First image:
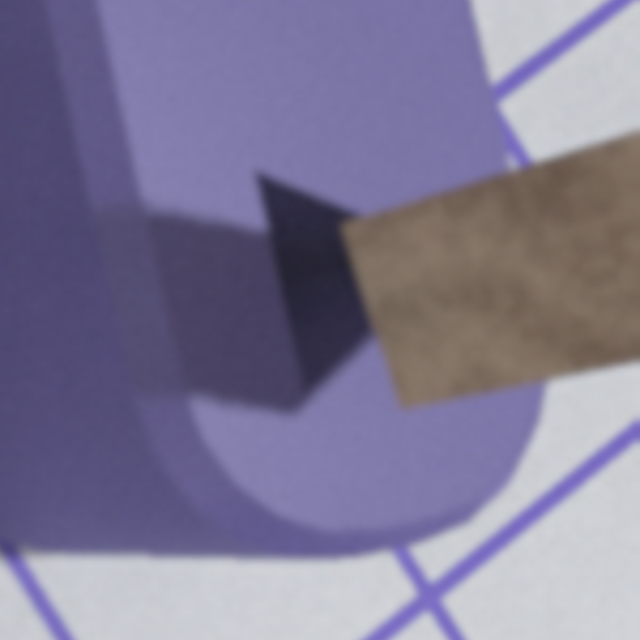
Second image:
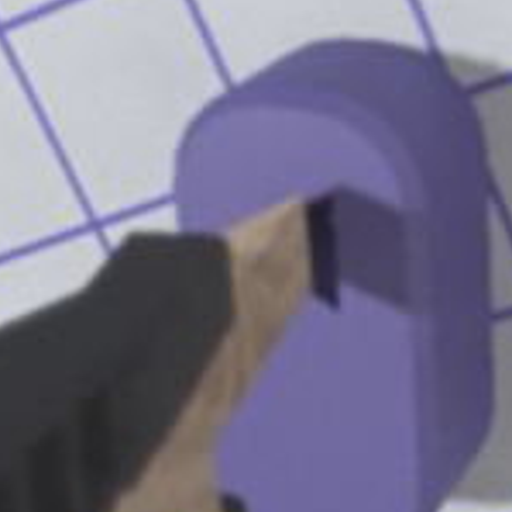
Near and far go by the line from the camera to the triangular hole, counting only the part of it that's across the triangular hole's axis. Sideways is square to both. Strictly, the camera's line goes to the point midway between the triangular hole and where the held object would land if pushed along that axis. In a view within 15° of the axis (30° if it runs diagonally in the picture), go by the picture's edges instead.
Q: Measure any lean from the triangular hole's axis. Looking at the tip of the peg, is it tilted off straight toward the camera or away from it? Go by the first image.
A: Away
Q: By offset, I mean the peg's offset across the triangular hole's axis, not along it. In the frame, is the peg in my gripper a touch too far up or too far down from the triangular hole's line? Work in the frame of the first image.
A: down
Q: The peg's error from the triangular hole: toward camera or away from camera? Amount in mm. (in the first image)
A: Away from camera, 0.8 mm.
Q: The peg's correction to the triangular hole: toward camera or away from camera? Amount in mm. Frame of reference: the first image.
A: Toward camera, 0.8 mm.
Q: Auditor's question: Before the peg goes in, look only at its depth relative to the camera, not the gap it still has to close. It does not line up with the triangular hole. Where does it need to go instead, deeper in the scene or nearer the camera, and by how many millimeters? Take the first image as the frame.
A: Nearer the camera, 0.8 mm
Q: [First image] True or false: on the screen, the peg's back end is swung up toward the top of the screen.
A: True
